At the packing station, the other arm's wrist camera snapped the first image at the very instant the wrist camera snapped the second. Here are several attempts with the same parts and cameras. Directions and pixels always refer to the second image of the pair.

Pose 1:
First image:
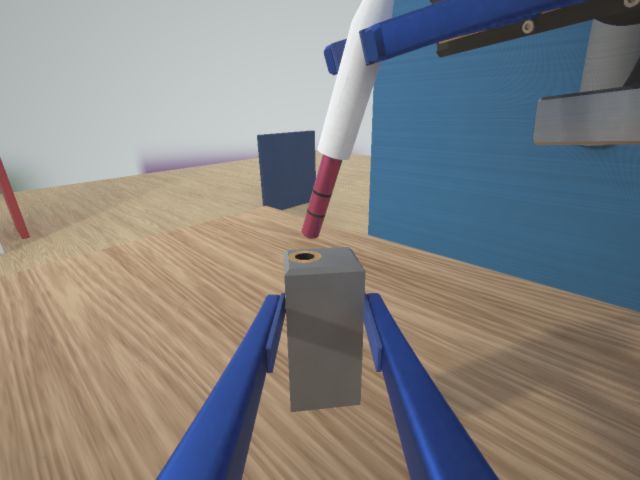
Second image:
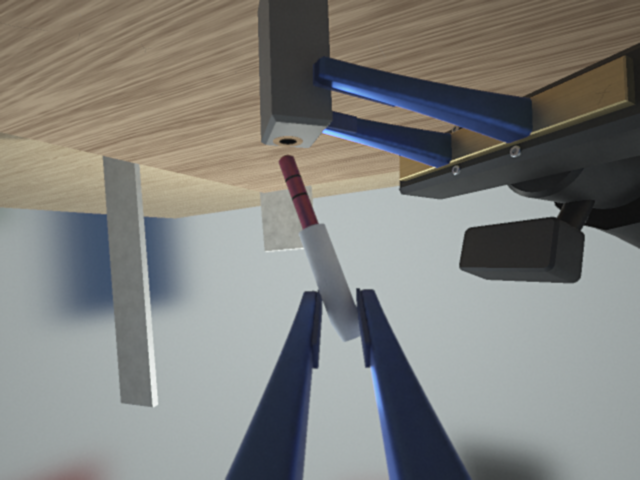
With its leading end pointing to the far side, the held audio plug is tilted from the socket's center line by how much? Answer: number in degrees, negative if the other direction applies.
11
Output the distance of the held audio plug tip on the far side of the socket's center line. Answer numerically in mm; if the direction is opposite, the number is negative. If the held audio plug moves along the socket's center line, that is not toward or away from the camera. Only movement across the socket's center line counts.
-2.3
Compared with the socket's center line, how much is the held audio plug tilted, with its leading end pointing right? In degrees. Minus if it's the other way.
-17

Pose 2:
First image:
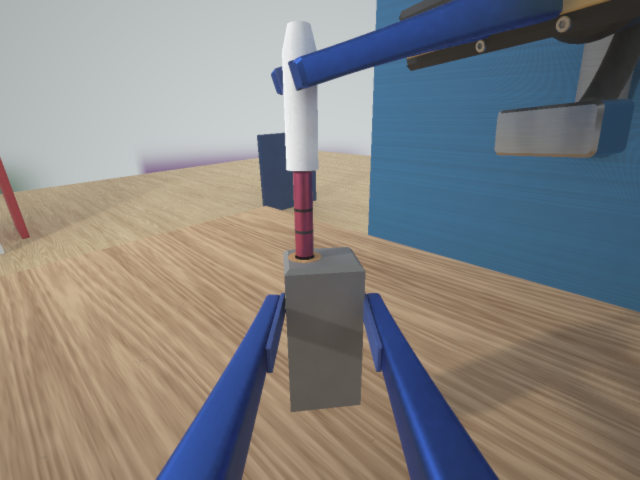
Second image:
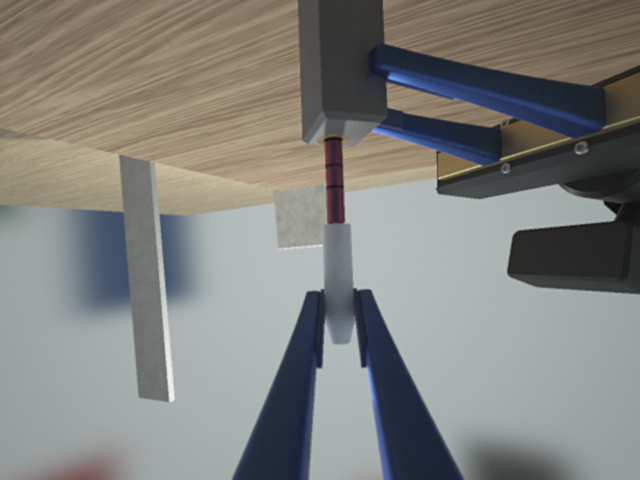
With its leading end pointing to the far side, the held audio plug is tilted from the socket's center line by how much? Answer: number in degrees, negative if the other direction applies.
0
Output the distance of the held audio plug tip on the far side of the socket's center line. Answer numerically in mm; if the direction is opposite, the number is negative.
0.0
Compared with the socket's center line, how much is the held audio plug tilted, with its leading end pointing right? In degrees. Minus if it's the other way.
0

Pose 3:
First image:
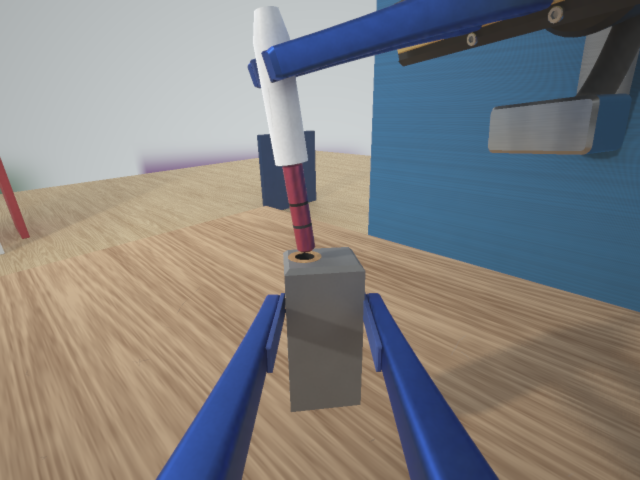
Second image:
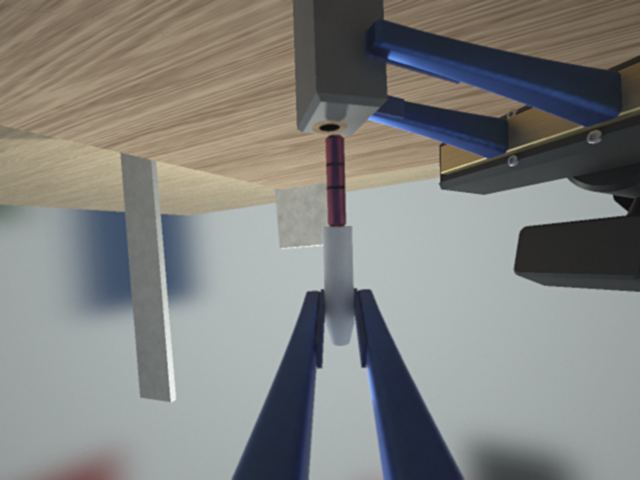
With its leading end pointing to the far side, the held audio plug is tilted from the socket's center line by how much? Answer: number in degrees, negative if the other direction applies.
-8
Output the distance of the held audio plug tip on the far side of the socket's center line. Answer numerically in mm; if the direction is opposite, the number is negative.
-0.1
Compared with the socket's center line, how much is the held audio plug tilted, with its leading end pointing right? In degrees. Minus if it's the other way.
1

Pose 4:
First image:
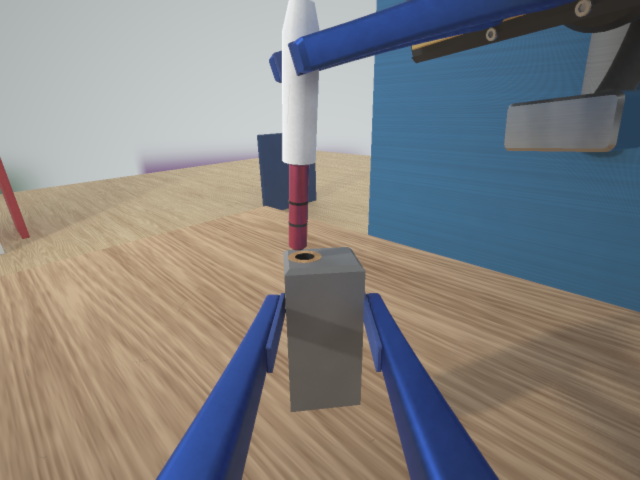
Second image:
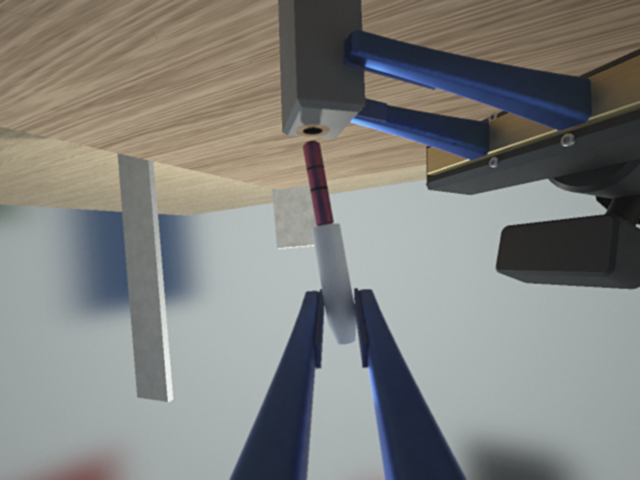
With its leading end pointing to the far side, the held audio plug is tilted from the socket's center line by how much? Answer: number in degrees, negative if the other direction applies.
0
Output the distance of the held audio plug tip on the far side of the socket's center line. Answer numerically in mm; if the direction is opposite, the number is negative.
2.2
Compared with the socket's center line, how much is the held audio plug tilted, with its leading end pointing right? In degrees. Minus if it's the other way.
-8
